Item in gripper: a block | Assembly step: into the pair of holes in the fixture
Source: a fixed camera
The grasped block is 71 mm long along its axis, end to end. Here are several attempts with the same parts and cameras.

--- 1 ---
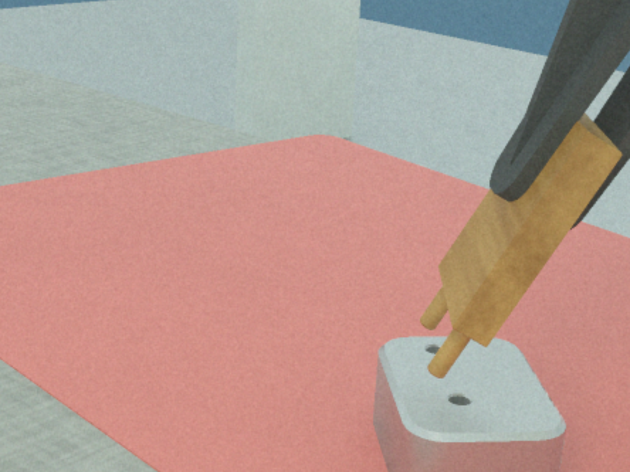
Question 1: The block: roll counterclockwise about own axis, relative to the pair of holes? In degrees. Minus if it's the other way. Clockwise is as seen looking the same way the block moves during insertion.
-8
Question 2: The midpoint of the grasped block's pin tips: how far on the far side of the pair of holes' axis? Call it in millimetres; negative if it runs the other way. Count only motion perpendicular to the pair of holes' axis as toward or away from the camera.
-12.3
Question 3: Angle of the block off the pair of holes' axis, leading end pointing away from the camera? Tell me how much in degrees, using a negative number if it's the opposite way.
-5
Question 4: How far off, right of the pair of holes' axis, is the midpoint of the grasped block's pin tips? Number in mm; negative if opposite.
-5.3
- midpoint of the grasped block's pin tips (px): [430, 348]
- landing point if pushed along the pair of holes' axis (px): [426, 391]
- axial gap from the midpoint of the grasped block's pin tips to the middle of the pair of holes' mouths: 12.5 mm

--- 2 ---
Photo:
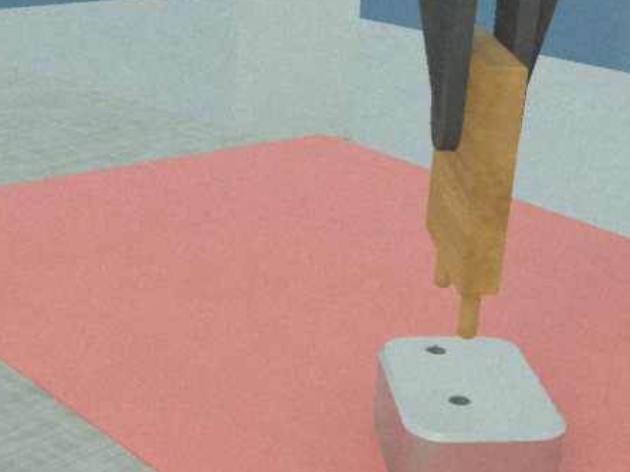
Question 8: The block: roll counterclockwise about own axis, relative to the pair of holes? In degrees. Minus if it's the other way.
0
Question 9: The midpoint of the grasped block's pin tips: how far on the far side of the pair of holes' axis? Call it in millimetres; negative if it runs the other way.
-3.7
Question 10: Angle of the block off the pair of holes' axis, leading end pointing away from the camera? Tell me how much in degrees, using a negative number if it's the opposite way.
3
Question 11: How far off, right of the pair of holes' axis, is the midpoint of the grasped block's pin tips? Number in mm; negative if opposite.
-0.1
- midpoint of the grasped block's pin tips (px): [453, 309]
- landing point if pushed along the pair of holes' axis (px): [446, 379]
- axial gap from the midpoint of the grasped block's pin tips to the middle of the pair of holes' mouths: 20.7 mm

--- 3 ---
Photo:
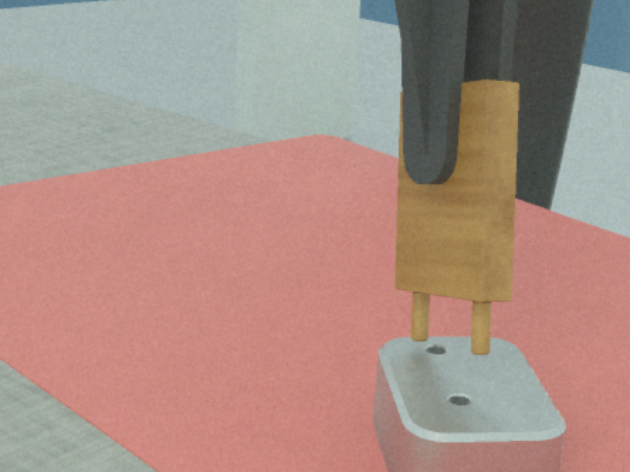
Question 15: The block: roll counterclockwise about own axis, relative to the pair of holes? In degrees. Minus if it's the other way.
20
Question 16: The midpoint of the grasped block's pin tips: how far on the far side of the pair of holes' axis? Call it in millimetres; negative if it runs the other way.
2.3
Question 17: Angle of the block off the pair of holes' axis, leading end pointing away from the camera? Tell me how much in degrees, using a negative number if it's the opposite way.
-18
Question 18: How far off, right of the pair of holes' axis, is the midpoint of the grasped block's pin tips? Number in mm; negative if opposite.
-0.5
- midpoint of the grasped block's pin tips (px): [448, 347]
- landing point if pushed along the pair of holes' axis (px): [446, 369]
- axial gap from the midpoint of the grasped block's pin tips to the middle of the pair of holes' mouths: 6.7 mm

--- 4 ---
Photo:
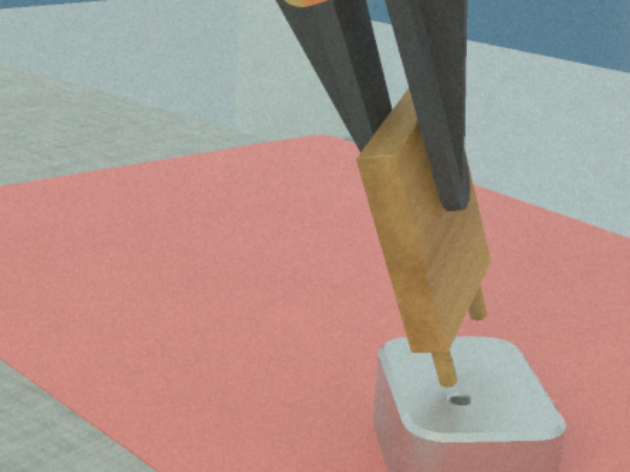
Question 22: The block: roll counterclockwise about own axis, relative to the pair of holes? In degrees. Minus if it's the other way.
-29
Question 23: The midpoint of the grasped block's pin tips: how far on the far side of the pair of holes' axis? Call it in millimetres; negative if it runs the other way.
3.9
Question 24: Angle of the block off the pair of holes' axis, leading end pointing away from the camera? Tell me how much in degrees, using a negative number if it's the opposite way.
11
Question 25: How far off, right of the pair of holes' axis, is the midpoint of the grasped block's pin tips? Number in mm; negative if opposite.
3.9
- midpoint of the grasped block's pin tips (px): [464, 348]
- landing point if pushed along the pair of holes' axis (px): [462, 368]
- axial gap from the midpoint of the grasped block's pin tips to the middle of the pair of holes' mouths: 6.1 mm

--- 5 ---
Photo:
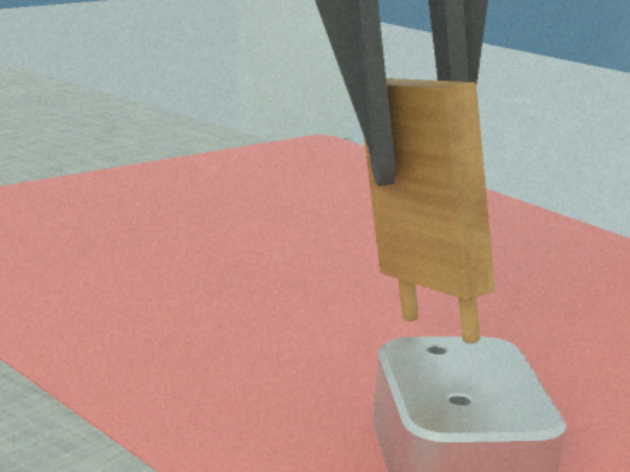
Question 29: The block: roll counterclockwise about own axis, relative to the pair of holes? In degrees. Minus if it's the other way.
23
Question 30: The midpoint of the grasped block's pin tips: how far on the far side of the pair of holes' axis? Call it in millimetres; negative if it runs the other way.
17.6
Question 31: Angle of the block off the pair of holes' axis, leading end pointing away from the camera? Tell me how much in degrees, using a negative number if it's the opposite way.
-5
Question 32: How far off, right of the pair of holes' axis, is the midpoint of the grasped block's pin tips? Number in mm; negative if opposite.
-3.3
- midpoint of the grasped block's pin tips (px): [440, 329]
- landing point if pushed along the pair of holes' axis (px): [438, 345]
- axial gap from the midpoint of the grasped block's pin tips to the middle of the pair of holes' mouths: 4.9 mm

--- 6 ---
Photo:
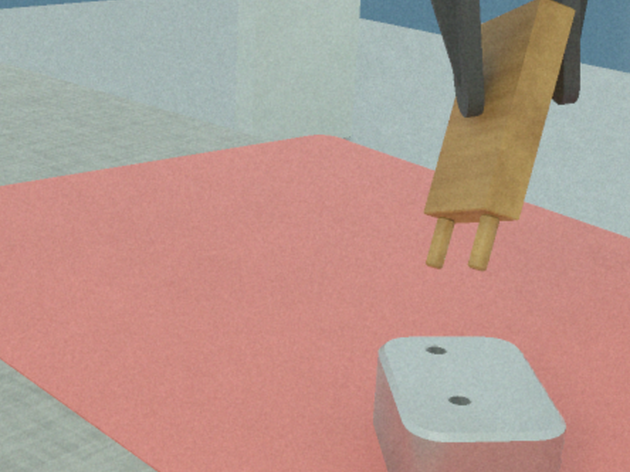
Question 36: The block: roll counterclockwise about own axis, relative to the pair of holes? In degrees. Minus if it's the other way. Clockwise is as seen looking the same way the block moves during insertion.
6
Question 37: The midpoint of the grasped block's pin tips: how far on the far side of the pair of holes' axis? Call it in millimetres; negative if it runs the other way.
2.5
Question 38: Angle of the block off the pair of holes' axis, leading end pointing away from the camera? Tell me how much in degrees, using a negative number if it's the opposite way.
-26
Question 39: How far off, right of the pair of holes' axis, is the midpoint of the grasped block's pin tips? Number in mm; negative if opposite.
-1.2
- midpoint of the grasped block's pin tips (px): [454, 268]
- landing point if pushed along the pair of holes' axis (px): [443, 368]
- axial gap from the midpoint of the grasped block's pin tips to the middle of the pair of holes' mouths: 29.9 mm

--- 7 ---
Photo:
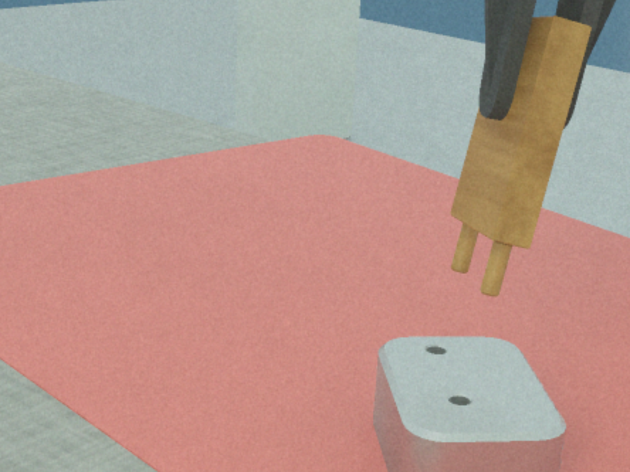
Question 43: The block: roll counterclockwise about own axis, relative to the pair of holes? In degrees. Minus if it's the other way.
0
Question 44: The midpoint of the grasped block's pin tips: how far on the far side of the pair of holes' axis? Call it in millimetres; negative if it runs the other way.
2.6
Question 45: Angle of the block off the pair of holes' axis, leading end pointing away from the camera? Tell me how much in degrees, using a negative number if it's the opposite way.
-13
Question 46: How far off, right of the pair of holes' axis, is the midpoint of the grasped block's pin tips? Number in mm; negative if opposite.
4.3
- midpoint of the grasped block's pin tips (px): [473, 282]
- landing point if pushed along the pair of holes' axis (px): [463, 370]
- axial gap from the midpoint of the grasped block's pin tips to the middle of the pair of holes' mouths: 26.4 mm

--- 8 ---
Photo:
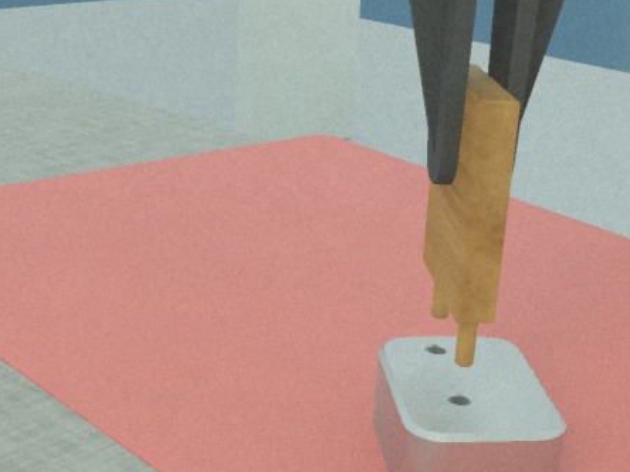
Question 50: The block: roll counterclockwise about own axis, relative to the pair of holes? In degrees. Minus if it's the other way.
0
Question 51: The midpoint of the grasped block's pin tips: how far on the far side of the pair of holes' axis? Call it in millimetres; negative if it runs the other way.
0.0
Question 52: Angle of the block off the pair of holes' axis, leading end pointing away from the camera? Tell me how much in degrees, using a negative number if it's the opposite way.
0
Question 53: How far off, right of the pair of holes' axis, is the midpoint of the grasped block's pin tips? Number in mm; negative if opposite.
0.0
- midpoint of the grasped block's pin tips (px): [451, 339]
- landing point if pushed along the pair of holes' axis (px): [447, 373]
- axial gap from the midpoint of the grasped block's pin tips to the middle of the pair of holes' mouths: 10.2 mm
